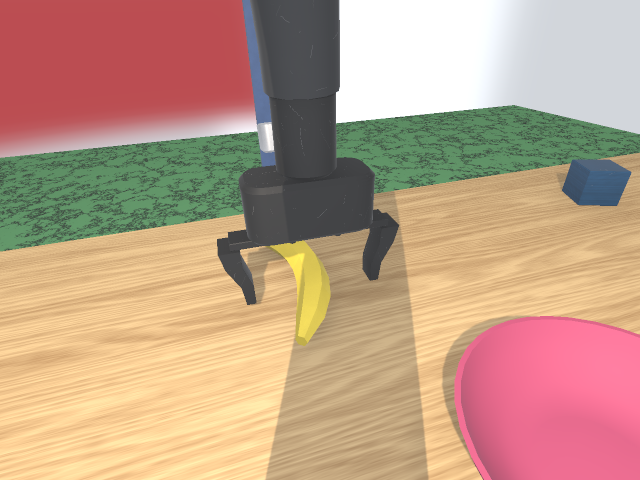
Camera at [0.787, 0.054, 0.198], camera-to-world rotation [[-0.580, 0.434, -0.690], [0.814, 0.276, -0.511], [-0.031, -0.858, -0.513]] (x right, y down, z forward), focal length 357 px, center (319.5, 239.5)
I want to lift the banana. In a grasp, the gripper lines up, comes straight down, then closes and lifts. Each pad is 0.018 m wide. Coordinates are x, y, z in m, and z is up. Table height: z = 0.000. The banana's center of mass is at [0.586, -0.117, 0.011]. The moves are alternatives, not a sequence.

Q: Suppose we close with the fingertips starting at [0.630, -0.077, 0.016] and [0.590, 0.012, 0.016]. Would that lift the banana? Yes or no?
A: No

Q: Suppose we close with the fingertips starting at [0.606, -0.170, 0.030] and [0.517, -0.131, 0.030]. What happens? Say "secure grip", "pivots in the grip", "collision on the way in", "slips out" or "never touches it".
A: never touches it

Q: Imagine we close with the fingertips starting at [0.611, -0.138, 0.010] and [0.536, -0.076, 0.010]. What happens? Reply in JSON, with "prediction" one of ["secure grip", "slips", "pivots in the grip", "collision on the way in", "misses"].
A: {"prediction": "secure grip"}

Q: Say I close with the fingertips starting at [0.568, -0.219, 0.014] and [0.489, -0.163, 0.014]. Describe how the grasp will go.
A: The fingers miss it, and close on air.

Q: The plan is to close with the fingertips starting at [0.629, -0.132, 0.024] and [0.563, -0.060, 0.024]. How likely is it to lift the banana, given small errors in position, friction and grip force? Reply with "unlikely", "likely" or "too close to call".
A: unlikely
